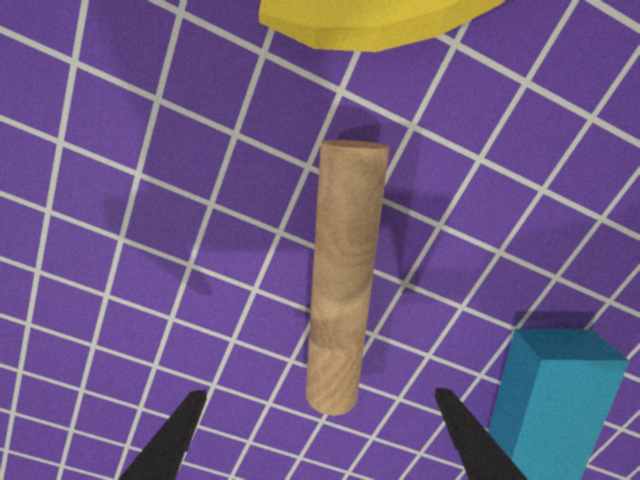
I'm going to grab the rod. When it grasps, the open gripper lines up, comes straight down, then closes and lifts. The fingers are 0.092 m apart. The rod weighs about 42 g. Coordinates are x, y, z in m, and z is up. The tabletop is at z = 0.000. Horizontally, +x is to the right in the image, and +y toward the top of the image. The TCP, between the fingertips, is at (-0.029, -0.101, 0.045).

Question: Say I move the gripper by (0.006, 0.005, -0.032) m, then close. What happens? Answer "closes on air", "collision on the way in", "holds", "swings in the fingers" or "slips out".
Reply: holds

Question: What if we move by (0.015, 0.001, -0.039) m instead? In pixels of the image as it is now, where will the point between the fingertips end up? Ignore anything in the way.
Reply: (350, 332)

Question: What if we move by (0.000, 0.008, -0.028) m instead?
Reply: (320, 333)
